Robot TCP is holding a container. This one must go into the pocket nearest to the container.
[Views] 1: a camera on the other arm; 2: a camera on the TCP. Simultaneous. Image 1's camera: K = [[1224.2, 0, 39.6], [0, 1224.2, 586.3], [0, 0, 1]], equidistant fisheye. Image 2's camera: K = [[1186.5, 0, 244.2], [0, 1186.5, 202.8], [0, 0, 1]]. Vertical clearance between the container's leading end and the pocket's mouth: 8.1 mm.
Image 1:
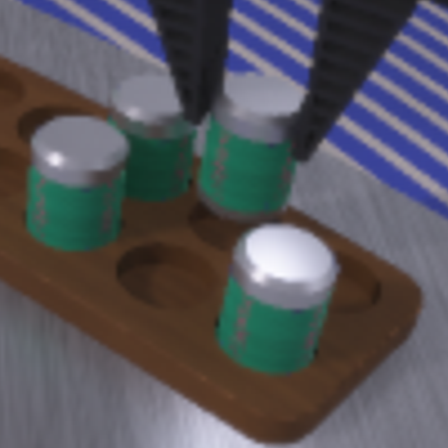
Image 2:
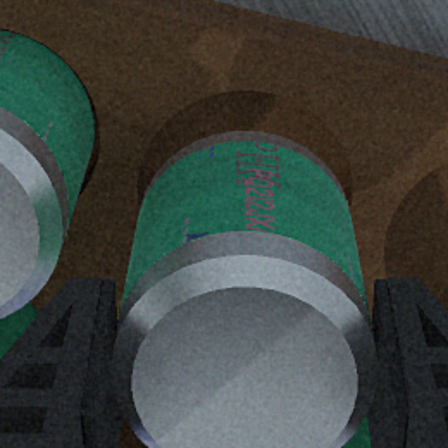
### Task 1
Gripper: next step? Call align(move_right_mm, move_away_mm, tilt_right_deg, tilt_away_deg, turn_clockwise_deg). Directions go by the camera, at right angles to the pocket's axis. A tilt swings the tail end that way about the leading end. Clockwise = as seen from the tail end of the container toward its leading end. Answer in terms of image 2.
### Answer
align(0.0, -0.1, 0, 0, 0)
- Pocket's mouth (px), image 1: [236, 224]
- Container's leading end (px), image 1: [241, 200]
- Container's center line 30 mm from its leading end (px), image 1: [260, 106]
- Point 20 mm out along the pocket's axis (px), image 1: [249, 164]
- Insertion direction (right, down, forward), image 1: [-0.05, 0.57, 0.82]
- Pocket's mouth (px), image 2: [245, 192]
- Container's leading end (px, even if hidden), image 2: [244, 222]
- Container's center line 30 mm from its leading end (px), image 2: [244, 362]
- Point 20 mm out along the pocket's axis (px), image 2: [245, 269]
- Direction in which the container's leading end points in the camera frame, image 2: [0.00, -0.41, 0.91]
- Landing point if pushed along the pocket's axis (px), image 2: [244, 193]
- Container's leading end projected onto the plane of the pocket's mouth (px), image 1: [236, 224]
